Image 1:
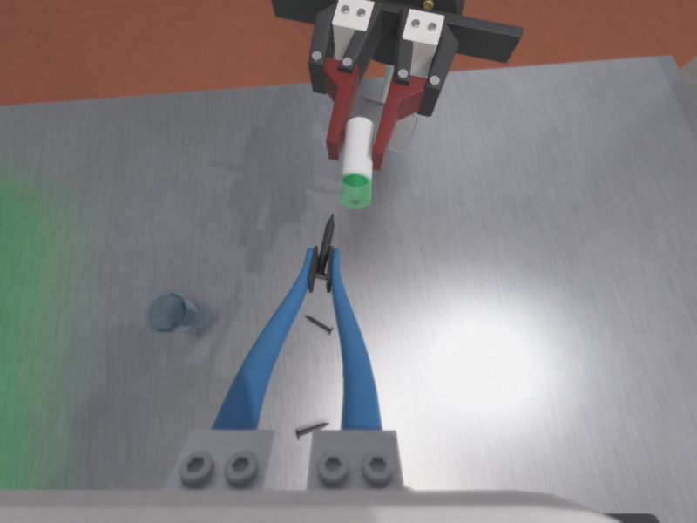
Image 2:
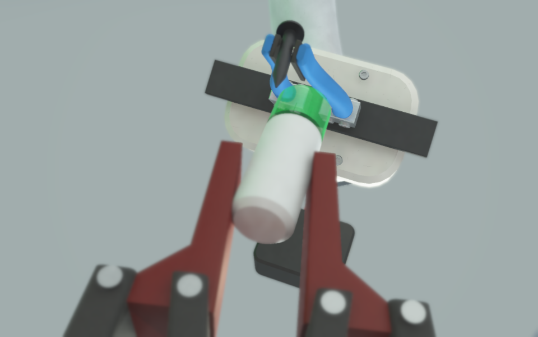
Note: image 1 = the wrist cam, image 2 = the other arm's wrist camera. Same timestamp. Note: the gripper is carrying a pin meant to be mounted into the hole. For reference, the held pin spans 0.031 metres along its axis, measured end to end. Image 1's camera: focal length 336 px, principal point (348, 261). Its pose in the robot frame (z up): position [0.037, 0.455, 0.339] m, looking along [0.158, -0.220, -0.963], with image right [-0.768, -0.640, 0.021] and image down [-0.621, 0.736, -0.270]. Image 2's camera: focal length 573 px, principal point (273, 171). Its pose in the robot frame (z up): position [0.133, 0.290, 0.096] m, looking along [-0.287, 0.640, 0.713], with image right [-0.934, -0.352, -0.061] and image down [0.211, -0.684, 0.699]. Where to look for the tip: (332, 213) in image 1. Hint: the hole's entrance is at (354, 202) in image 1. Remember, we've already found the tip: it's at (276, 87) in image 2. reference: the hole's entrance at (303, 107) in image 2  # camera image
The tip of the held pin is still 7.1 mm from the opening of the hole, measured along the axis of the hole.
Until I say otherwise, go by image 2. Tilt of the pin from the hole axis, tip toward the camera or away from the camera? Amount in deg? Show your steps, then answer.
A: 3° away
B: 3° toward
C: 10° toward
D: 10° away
Tip at (276, 87)
30 mm back along its center line: (290, 34)
If it were straight, that would be at (300, 33)
The difference has a component of 4.2 px away from the camera
At about 2.72 px/mm, that's 4.2 / 2.72 = 1.5 mm
Its tail end leans asin(1.5 / 30) = 3° that way, so its tip points toward the camera
Answer: B
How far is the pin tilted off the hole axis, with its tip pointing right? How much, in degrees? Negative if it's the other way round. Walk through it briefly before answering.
Tip at (276, 87)
30 mm back along its center line: (290, 34)
If it were straight, that would be at (300, 33)
The difference has a component of 9.2 px left
At about 3.13 px/mm, that's 9.2 / 3.13 = 2.9 mm
Its tail end leans asin(2.9 / 30) = 6° that way, so its tip points right
Answer: 6
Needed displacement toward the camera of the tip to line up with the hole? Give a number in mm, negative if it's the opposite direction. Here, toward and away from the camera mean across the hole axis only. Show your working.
Image 2: tip at (276, 87), hole at (303, 107)
Image 1: tip at (332, 213), hole at (354, 202)
Let g be the gap along the axis, d the offset away from image 2's camera, and s the offset to the right in image 2
s ≈ -9.2 mm
In image 2 it looks 2.5 mm out along the axis: 0.63 g - 0.78 d - 0.04 s = 2.5
In image 1 it looks 6.0 mm out along the axis: 0.89 g - 0.44 d - 0.1 s = 6.0
Solving: g = 7.3 mm, d = 3.1 mm
Answer: 3.1
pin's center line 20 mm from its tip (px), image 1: (324, 253)
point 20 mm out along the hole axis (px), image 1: (351, 242)
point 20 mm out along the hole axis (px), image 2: (319, 67)
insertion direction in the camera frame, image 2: [-0.26, 0.67, -0.70]
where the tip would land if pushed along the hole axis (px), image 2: (269, 101)
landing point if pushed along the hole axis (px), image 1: (334, 200)
